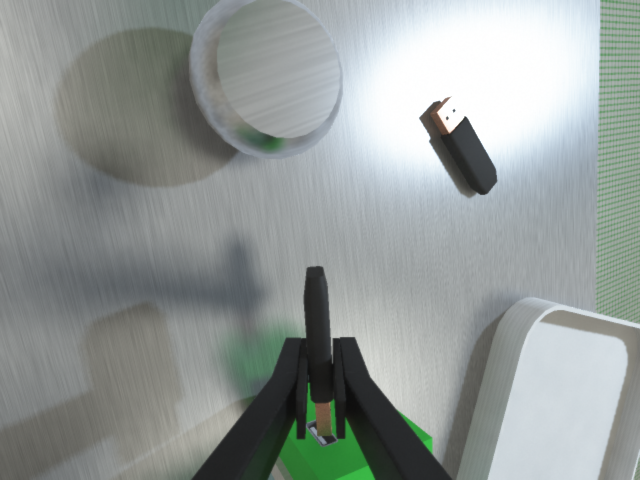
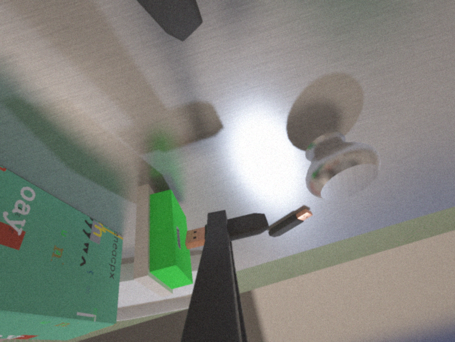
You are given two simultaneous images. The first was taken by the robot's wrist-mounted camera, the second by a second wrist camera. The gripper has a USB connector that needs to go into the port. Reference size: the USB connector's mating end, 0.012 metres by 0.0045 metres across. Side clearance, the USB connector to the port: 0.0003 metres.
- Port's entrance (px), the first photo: (320, 432)
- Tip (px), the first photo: (324, 423)
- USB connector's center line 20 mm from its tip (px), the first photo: (320, 365)
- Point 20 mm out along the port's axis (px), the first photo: (318, 374)
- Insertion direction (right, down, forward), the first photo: [0.04, 0.99, 0.16]
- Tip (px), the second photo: (186, 239)
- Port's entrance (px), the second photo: (178, 237)
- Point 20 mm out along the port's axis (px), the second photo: (210, 229)
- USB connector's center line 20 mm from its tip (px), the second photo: (218, 232)
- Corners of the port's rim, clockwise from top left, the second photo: (176, 226), (178, 229), (180, 248), (178, 245)
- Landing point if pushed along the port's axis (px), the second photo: (178, 241)
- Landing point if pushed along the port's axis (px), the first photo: (324, 437)
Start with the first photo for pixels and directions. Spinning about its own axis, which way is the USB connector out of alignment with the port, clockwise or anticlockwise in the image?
It's out clockwise.
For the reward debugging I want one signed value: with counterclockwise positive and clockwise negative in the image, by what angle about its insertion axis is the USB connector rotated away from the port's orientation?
-27°
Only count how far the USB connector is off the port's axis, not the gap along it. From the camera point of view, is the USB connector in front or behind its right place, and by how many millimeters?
In front, 3 mm
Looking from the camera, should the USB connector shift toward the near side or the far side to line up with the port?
Far side
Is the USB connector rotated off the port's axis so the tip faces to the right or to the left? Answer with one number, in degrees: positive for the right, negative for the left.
1
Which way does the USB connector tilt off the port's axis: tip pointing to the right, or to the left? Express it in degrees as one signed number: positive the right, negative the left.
1
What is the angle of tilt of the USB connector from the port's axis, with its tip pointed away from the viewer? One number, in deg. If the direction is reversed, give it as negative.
3
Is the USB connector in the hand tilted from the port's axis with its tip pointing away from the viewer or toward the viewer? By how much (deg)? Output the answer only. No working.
3° away
